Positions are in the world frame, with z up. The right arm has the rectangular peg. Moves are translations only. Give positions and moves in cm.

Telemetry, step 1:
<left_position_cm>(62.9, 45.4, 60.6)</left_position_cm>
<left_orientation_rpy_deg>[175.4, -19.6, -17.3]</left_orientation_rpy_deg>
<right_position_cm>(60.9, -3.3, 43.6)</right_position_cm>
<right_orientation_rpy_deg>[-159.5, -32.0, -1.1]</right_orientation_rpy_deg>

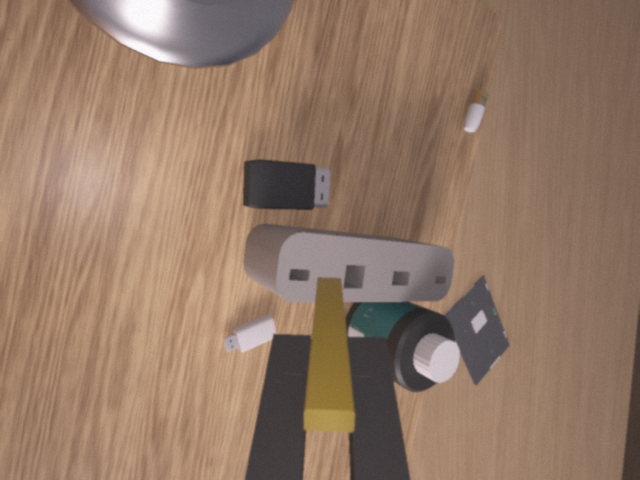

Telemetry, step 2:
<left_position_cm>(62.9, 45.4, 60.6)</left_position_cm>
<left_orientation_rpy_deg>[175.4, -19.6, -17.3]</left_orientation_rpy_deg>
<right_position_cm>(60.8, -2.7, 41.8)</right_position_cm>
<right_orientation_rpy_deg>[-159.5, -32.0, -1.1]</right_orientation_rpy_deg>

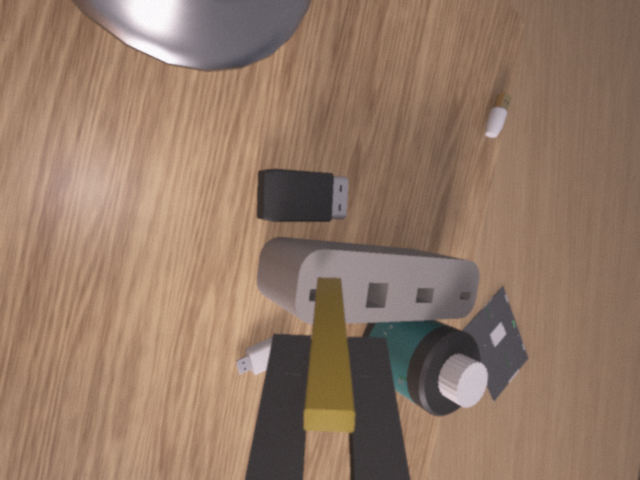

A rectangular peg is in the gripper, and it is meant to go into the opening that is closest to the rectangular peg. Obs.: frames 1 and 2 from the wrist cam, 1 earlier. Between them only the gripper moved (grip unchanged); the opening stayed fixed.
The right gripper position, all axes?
(60.8, -2.7, 41.8)
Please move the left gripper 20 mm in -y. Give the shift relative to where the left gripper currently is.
(0.0, -2.0, 0.0)
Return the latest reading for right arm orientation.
[-159.5, -32.0, -1.1]
